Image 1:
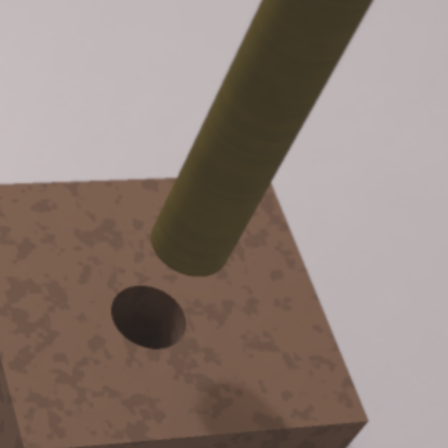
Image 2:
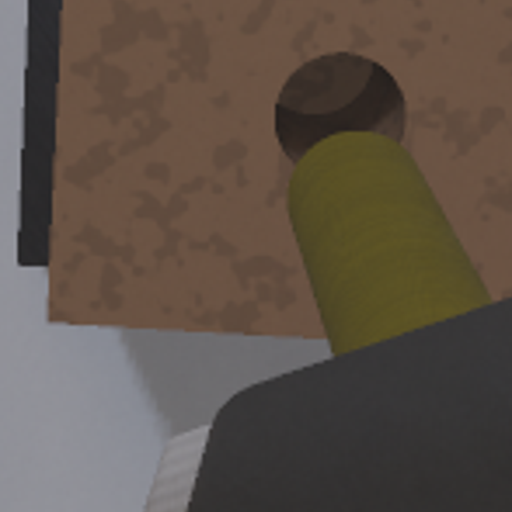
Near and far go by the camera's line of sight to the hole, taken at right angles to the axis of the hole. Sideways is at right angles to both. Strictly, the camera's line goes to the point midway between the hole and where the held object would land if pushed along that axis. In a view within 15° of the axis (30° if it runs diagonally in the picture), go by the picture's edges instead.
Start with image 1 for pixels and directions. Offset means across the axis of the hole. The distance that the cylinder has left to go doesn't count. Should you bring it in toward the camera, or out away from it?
Out away from it
